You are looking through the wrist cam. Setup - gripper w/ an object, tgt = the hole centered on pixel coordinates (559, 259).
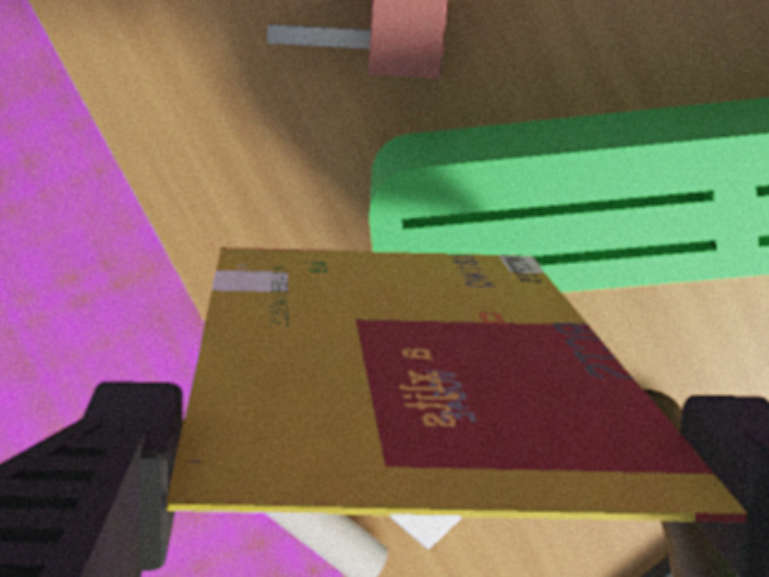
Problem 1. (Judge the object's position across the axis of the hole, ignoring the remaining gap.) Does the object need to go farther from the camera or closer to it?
Farther from the camera, by 12 mm.

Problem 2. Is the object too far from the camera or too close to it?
Too close to the camera, by 12 mm.

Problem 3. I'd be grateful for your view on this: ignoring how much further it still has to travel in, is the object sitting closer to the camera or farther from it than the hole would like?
closer

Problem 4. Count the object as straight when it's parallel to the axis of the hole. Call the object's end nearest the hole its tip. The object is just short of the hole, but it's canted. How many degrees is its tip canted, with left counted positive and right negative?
+5°

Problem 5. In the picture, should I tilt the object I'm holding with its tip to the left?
No

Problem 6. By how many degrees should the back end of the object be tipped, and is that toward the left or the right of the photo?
5°, toward the left.

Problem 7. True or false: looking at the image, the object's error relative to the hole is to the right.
False

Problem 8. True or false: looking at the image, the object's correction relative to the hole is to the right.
True

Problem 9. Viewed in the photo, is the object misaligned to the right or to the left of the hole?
Left

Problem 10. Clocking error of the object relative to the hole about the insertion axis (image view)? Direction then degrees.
CW 8 deg

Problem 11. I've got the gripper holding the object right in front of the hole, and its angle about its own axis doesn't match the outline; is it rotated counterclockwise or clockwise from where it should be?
It's rotated 8° clockwise from where it should be.

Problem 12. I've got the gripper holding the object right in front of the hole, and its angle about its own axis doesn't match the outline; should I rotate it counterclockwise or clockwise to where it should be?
Rotate it 8° counterclockwise.
